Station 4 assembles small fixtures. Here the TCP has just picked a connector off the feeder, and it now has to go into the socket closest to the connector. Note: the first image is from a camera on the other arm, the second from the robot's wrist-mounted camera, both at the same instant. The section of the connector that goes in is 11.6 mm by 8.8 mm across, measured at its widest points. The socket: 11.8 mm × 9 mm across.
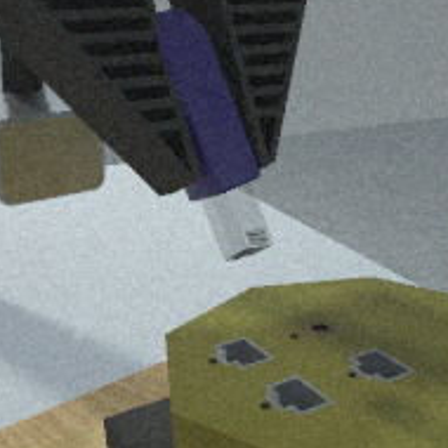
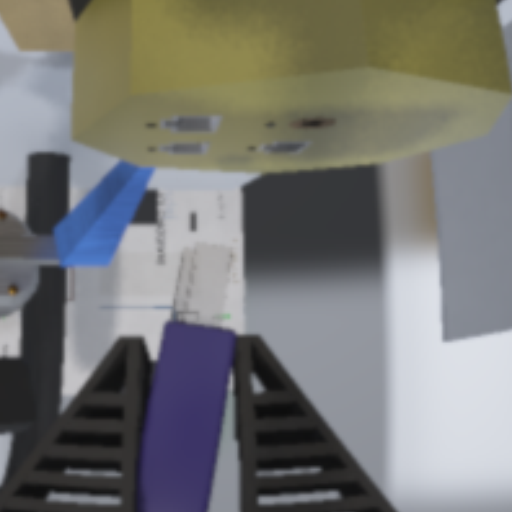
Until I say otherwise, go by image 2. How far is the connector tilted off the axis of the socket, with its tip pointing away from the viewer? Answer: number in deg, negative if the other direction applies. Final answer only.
19.4
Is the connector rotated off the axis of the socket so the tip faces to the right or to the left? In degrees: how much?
9.9 degrees right
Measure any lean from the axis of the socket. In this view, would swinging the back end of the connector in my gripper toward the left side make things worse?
Yes
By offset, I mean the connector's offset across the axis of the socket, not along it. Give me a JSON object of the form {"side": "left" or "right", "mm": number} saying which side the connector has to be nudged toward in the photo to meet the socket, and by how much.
{"side": "left", "mm": 2.8}
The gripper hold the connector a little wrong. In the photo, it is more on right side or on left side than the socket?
Right side
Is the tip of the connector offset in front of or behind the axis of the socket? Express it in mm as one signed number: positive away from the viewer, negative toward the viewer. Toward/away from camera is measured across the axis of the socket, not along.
-0.1
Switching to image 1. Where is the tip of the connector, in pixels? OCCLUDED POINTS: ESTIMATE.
(249, 251)
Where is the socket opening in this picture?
(243, 352)
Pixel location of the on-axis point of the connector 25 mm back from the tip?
(208, 147)
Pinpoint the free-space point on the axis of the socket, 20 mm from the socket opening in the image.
(240, 274)
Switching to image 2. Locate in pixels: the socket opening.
(195, 124)
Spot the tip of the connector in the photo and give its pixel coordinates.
(213, 255)
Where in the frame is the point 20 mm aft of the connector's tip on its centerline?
(196, 361)
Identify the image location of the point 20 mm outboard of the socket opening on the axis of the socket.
(197, 229)
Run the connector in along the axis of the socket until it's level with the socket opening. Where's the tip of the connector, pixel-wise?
(210, 123)
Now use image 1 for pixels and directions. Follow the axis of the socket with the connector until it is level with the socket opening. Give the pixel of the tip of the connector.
(253, 348)
